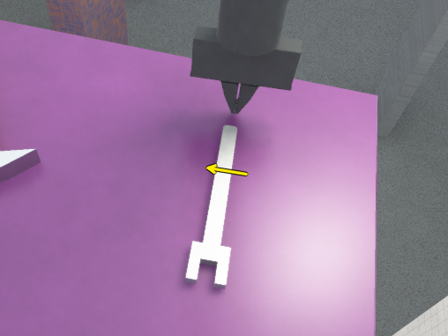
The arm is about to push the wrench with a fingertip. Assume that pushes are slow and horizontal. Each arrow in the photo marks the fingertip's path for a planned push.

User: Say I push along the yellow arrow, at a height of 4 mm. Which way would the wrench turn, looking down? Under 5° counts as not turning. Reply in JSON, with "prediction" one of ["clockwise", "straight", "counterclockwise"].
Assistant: {"prediction": "counterclockwise"}
